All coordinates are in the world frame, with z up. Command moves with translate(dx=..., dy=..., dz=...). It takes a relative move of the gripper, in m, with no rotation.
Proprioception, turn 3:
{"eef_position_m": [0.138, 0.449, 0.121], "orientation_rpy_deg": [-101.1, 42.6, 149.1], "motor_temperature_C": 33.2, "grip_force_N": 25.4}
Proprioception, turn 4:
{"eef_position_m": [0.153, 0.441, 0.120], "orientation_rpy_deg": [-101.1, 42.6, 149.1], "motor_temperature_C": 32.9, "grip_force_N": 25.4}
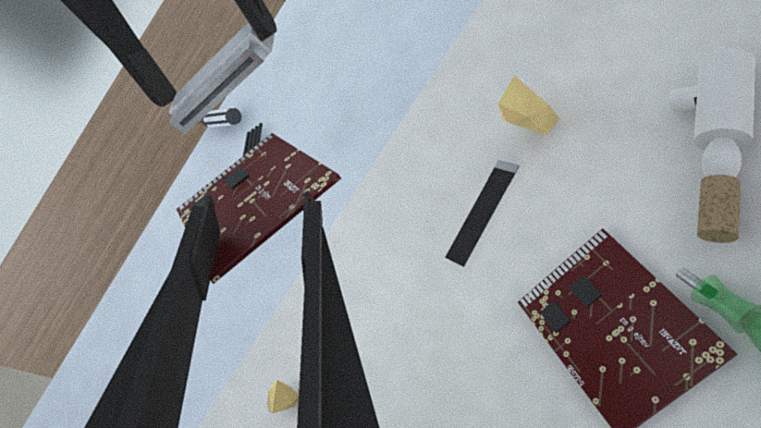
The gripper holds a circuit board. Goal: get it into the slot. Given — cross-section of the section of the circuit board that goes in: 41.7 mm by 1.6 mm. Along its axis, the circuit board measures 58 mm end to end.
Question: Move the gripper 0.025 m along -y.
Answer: translate(dx=0.000, dy=-0.025, dz=0.000)
